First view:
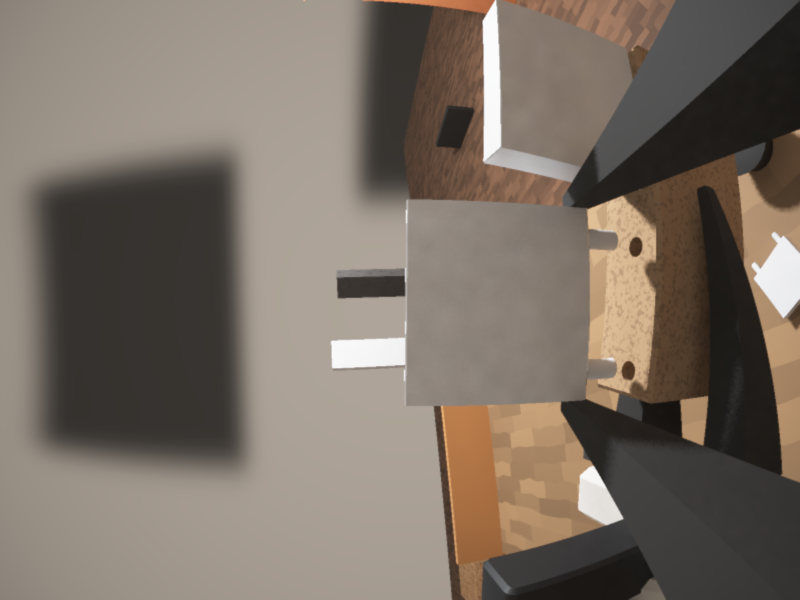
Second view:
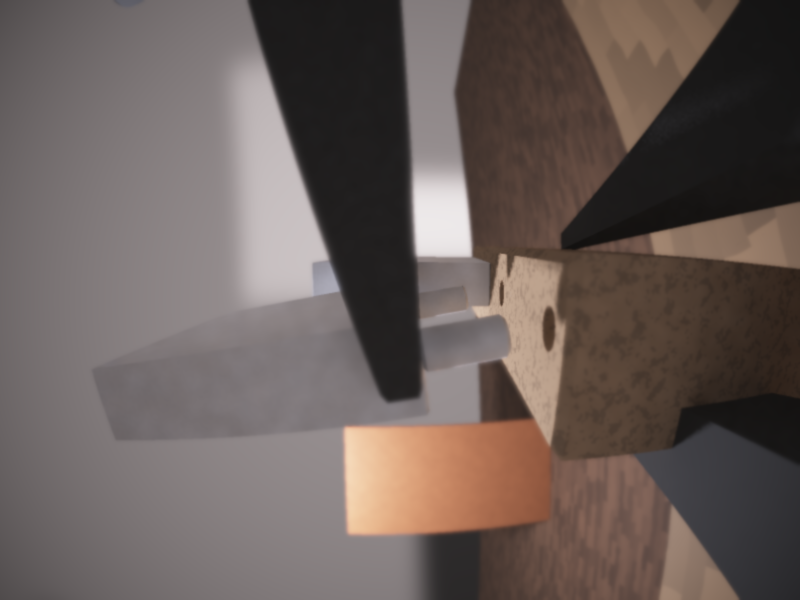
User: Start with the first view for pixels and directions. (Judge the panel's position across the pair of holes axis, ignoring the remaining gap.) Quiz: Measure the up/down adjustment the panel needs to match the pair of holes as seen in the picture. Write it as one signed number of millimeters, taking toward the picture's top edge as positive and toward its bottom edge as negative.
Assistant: -1 mm

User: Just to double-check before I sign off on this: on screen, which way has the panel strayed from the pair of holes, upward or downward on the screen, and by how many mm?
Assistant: Upward, 1 mm

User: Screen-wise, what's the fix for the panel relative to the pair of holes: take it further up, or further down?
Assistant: Take it further down on the screen.

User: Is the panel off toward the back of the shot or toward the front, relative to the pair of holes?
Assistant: Toward the back

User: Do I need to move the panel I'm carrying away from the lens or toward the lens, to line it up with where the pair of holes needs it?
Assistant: I need to move it toward the lens.

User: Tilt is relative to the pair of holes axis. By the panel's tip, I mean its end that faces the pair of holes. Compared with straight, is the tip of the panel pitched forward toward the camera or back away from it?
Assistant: The tip is pitched forward toward the camera.

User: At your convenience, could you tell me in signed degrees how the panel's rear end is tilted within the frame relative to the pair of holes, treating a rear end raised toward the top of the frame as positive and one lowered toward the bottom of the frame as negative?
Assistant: -4°
